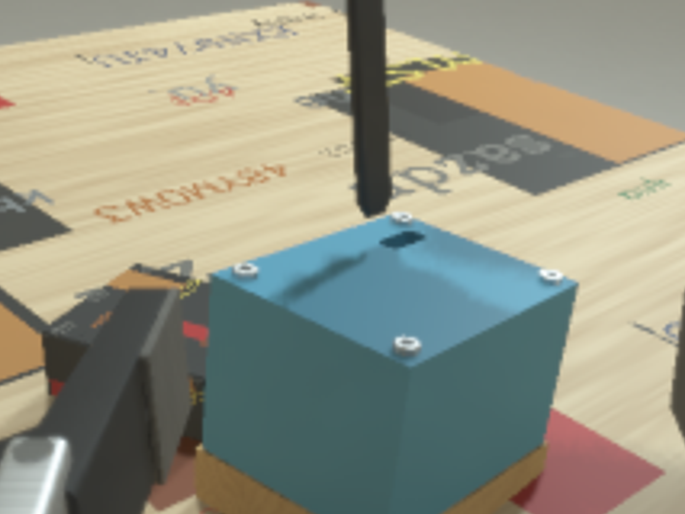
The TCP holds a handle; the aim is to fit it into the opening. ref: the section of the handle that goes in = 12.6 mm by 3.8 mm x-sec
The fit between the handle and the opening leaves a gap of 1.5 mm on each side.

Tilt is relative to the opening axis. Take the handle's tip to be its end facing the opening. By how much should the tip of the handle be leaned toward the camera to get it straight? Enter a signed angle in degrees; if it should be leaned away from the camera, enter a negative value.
-7°

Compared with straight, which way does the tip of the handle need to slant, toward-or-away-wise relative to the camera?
Away from the camera

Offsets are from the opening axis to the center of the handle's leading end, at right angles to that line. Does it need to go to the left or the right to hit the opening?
right

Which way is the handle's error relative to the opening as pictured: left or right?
Left

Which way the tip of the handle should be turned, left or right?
It should be turned to the left.

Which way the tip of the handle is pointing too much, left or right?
It points too much to the right.

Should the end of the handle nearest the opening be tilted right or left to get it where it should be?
left
